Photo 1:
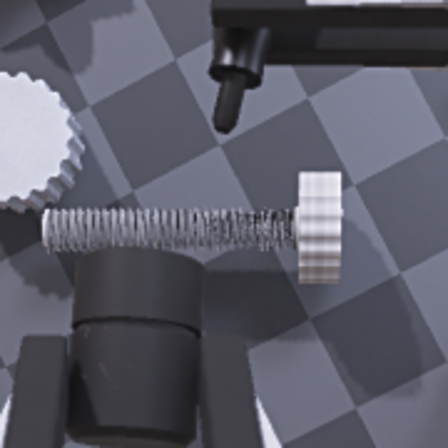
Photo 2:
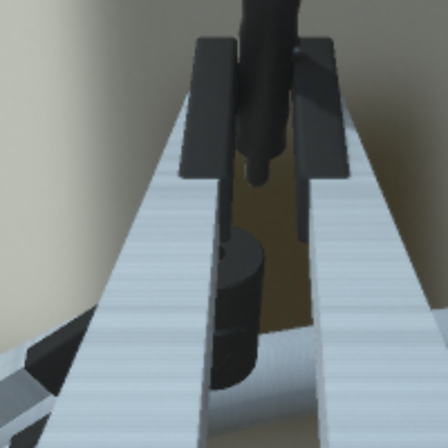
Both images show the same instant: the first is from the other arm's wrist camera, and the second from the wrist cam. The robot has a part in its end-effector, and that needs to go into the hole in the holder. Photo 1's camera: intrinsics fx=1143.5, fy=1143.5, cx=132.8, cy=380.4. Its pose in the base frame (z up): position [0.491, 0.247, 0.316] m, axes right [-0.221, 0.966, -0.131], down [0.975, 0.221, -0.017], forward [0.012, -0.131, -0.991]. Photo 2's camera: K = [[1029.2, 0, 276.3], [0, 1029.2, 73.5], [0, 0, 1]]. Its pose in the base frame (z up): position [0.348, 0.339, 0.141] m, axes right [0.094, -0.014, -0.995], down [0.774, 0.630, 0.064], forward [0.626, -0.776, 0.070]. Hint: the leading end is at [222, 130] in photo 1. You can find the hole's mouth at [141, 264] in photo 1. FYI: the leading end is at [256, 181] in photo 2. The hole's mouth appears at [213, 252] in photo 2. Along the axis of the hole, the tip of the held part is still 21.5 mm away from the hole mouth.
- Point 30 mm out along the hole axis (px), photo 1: [155, 52]
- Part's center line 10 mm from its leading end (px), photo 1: [238, 64]
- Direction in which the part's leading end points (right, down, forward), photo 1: [-0.23, 0.96, -0.15]
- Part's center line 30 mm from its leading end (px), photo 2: [269, 17]
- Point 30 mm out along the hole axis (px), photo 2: [220, 97]
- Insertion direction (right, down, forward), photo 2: [-0.07, 0.87, 0.48]
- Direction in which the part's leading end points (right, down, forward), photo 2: [-0.07, 0.78, 0.62]
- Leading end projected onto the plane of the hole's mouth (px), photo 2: [249, 293]
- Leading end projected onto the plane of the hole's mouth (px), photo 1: [214, 279]

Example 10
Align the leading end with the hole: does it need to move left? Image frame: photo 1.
Yes

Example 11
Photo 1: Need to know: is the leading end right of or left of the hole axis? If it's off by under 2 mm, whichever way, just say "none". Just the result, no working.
Right

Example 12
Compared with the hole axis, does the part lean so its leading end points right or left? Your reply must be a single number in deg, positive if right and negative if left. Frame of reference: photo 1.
-9.7

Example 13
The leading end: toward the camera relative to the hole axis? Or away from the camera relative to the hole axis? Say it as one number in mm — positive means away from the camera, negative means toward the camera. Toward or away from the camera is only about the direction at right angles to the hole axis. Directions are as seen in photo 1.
+5.5

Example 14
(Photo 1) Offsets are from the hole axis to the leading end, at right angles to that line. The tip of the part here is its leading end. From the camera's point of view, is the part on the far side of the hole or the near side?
The far side
